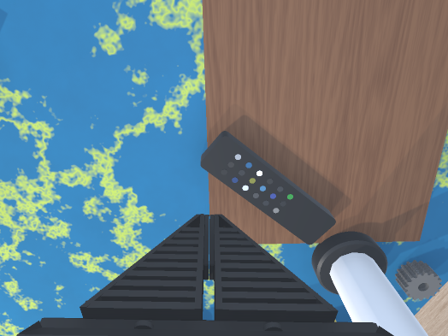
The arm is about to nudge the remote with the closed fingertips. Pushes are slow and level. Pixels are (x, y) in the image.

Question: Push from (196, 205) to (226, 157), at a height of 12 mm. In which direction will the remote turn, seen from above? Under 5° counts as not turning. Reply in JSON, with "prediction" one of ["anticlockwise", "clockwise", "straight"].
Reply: {"prediction": "clockwise"}
